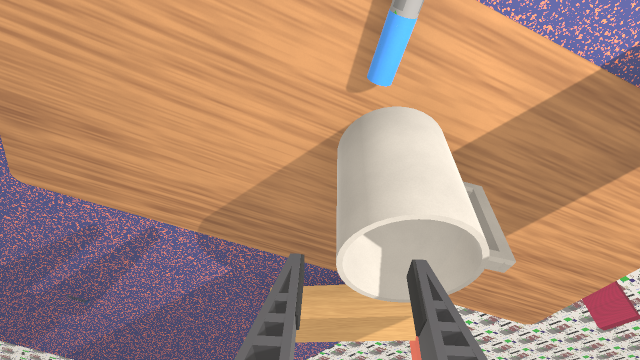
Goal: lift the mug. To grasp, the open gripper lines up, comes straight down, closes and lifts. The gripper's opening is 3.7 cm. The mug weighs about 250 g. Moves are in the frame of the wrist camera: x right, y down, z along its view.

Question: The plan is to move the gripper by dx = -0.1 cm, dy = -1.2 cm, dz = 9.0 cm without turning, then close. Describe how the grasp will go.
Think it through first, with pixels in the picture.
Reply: Open fingertips: (309, 208) and (369, 210)
Their height above the table: 6.5 cm
Way in: clear.
The fingers overlap it by 3.5 cm from their tips.
Width at the pads: 0.3 cm
Once gripped, the pads press on it head-on.
Weight: about 250 g
Center of mass: (405, 194), 4.5 cm horizontally from the middle of where it's gripped
The pads can hold that.
Answer: It's held firmly, and lifts cleanly.

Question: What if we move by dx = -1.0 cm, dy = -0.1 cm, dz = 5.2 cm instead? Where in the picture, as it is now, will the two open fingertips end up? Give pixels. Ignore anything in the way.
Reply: (288, 235) and (361, 239)

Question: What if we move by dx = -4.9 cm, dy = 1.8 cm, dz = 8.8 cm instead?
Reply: (231, 257) and (291, 260)

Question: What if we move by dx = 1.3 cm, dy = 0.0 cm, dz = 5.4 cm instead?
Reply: (333, 237) and (406, 240)

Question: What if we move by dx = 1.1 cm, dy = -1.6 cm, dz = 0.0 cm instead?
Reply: (334, 219) and (439, 223)

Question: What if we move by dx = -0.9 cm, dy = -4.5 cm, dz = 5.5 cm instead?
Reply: (291, 149) and (363, 152)

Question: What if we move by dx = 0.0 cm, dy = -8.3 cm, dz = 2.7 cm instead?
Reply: (307, 57) and (392, 60)

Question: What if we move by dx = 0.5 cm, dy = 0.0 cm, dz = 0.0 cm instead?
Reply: (318, 263) and (422, 268)

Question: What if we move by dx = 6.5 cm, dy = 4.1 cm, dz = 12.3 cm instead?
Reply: (403, 277) and (455, 280)
